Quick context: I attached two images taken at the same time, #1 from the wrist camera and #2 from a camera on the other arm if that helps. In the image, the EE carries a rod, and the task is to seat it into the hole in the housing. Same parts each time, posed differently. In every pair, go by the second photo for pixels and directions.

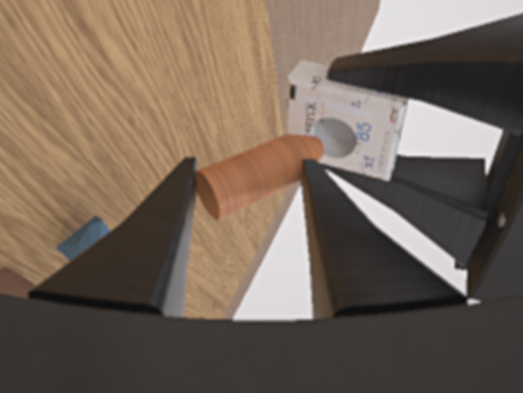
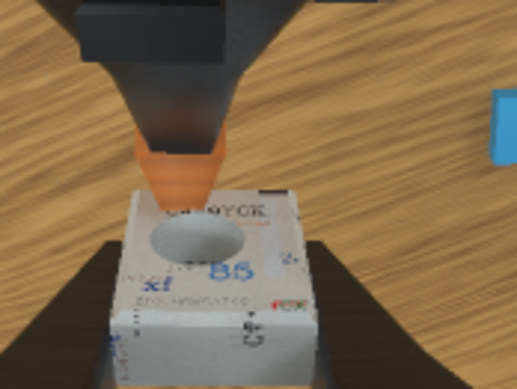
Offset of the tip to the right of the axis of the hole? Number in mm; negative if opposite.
-3
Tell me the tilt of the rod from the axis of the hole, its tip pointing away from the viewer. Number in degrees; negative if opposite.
-32
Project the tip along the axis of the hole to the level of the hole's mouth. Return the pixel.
(182, 223)

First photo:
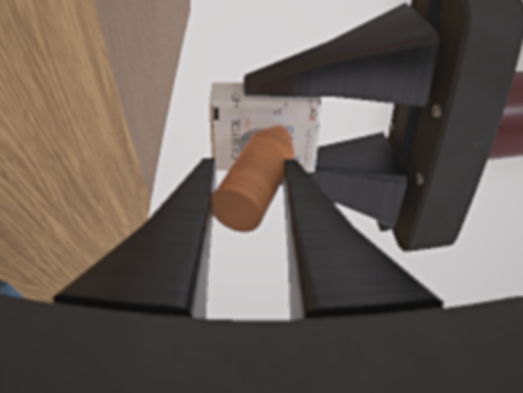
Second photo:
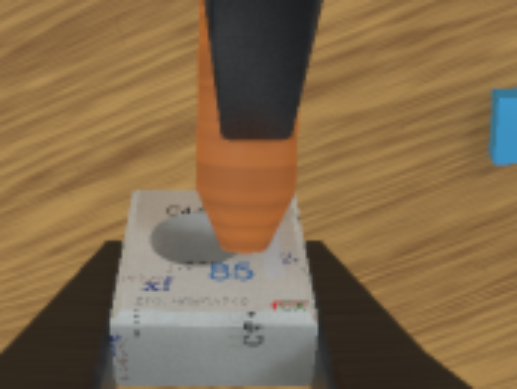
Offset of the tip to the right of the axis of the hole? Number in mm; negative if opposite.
9
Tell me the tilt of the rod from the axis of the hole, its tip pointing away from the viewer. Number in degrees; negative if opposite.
-20
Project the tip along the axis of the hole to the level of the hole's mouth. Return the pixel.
(244, 262)

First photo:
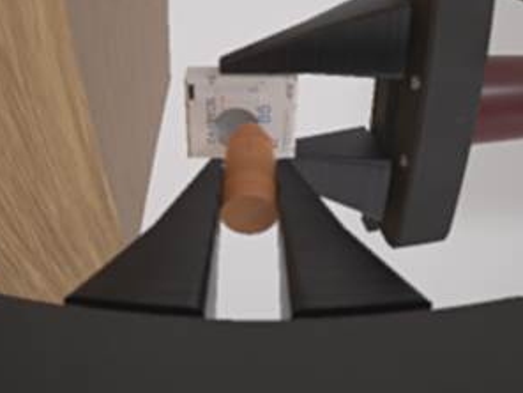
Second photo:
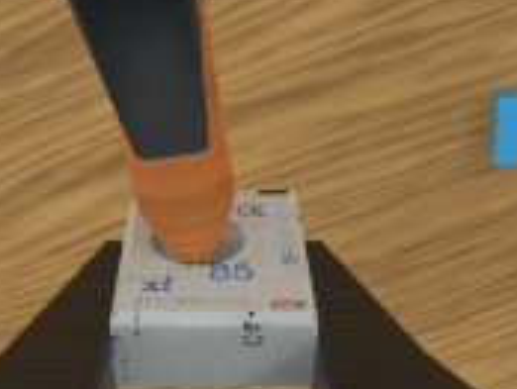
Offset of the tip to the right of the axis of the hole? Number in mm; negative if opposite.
0
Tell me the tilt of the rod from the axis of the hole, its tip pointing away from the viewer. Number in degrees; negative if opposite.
-3
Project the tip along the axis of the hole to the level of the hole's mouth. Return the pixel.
(195, 254)

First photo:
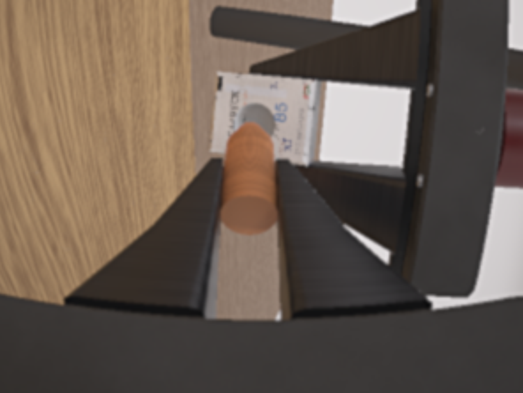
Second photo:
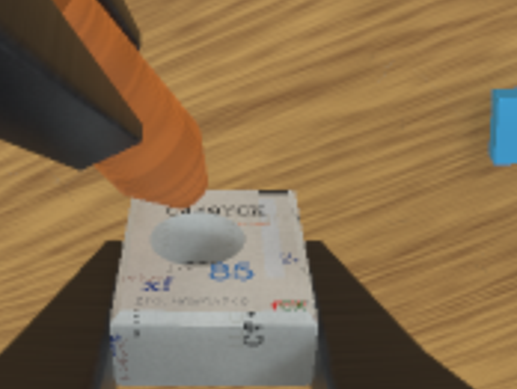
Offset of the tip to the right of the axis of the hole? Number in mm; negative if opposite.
-2
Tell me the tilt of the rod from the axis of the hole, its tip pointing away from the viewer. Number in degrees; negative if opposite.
20
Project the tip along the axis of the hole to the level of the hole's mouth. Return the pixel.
(188, 244)

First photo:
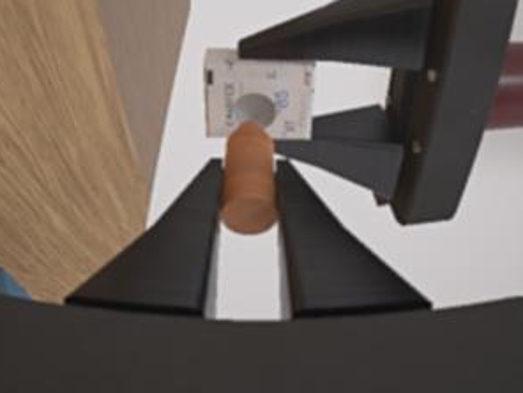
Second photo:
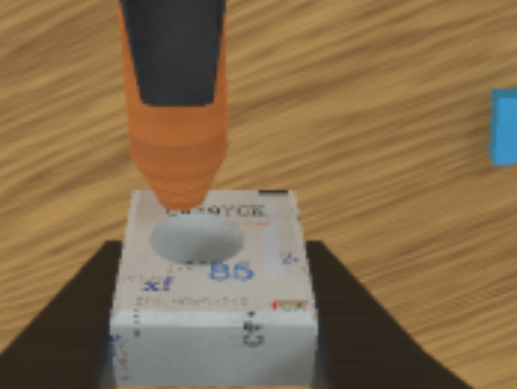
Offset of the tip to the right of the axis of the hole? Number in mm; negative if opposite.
-3
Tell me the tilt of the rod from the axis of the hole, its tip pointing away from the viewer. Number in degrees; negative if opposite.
0
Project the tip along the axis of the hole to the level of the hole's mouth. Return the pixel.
(182, 233)
